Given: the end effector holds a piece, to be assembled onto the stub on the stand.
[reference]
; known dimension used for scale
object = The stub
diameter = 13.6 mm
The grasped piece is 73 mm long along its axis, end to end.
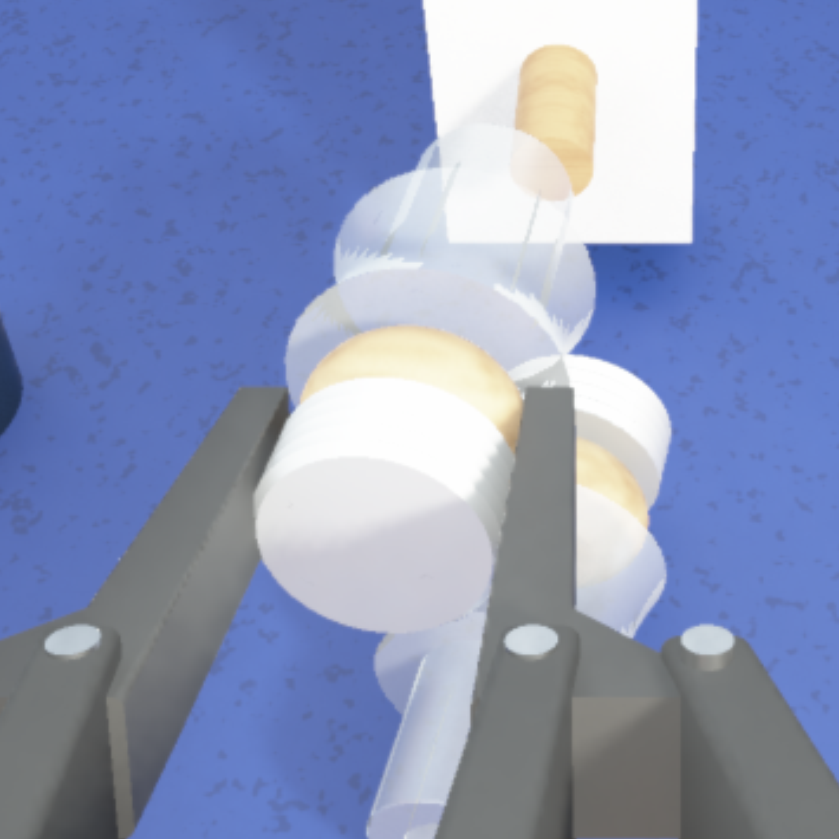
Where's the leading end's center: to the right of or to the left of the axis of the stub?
left
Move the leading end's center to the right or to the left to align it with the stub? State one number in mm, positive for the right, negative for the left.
8.6
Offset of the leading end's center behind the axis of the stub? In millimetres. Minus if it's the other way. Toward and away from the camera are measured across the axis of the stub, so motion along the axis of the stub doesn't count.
-5.9
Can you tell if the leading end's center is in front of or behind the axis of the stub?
in front
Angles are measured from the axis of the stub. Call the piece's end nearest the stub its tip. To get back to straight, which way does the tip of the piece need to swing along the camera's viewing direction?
Toward the camera
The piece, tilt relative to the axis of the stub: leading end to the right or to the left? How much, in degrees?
right, 6.6°
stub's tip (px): (551, 169)
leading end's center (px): (493, 192)
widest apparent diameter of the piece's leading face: 160 px
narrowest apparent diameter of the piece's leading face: 132 px
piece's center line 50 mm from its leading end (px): (420, 409)
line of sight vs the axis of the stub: 40.6°
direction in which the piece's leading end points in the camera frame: [0.10, -0.49, 0.87]
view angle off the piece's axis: 34.6°
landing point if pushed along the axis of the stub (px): (500, 136)
